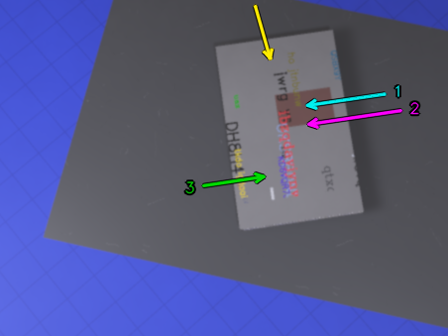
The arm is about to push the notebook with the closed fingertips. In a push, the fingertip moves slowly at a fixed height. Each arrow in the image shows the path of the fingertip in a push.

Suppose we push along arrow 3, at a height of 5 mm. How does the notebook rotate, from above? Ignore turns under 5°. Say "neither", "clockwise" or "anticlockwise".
anticlockwise
